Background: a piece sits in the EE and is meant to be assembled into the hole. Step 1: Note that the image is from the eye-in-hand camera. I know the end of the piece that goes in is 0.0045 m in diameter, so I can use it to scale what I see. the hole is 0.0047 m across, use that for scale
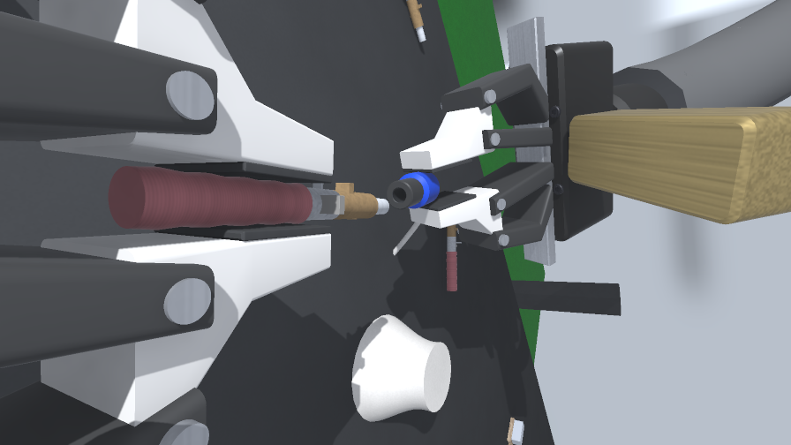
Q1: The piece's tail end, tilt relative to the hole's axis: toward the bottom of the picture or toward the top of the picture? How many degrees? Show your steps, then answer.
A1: Leading end at (382, 206)
50 mm back along its center line: (234, 201)
If it were straight, that would be at (237, 257)
The difference has a component of 53.9 px toward the top of the picture
At about 6.45 px/mm, that's 53.9 / 6.45 = 8.4 mm
Its tail end leans asin(8.4 / 50) = 10° that way, so its leading end points toward the bottom of the picture
Final answer: 10 degrees up
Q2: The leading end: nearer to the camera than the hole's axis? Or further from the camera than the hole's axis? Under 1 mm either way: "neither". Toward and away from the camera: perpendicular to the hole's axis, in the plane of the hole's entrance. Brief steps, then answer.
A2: Leading end at (382, 206), hole at (399, 195)
Gap along the axis ≈ 11.5 mm
Pushed straight in, it lands at (399, 200)
Its miss has a component of 1.6 px further from the camera
Scale that way ≈ 2.84 px/mm
Offset = 1.6 / 2.84 = 0.6 mm
Final answer: neither
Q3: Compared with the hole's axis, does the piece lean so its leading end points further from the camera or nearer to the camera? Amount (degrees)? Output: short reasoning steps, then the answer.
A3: If it were straight, the piece would be seen about 29° from end-on
It's seen about 27° from end-on
Its tail end leans 29 - 27 = 2° nearer to the camera, so its leading end points further from the camera
Final answer: 2 degrees further
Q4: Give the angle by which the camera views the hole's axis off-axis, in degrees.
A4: 26
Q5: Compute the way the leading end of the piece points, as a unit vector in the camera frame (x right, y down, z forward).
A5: [0.40, -0.02, 0.92]
